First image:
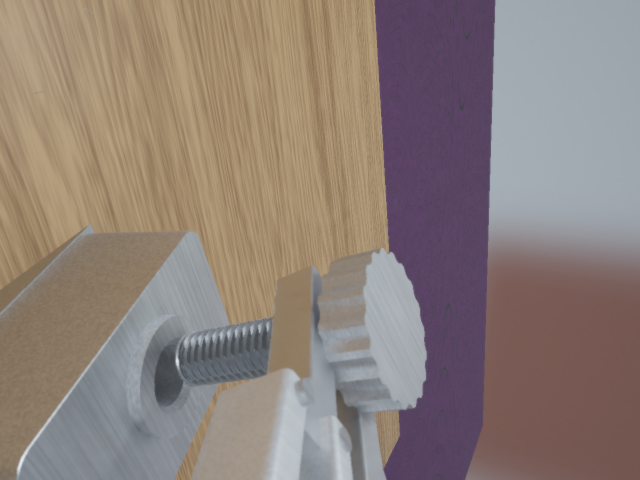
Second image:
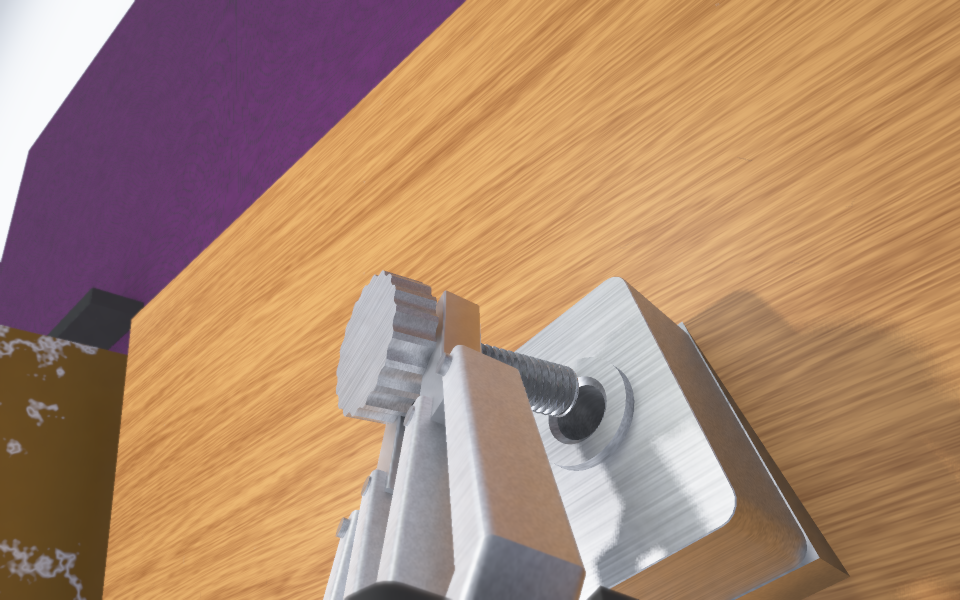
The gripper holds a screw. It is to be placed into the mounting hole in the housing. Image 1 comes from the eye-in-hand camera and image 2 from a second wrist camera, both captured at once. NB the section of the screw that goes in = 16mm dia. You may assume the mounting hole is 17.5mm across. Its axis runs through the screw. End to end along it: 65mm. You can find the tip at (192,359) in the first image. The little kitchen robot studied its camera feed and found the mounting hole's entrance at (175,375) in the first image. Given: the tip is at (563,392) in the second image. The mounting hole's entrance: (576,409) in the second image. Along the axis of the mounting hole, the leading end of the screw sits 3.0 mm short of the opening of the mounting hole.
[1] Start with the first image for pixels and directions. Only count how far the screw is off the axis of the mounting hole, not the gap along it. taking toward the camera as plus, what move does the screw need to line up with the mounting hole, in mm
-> +3.3 mm
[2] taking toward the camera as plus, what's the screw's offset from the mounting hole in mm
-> -3.3 mm
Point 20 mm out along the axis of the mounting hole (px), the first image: (239,379)
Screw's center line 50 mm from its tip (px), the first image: (343,335)
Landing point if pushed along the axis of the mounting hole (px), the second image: (569,396)
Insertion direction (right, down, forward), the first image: [-0.96, 0.02, 0.29]
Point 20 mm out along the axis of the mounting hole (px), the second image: (533,383)
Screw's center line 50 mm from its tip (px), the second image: (415,355)
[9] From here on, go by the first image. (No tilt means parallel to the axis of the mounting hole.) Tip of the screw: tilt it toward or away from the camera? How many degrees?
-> Toward, 13°
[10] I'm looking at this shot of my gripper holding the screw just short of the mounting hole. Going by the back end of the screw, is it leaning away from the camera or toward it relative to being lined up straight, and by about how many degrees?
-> Toward the camera, 13°
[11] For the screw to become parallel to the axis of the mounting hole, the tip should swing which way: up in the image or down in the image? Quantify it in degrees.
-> Up, 9 degrees
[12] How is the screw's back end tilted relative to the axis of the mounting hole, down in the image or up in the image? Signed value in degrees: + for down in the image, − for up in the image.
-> -9
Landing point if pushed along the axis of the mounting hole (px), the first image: (183,358)
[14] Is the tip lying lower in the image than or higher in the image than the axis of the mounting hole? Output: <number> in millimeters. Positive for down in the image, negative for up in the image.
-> -4.8
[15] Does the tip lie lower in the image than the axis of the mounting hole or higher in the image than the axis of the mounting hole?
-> Higher
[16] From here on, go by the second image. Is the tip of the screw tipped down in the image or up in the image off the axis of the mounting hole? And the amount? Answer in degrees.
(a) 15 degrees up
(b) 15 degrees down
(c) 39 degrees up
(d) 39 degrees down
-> a
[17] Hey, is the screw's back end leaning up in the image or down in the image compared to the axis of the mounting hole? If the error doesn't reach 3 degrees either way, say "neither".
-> Down
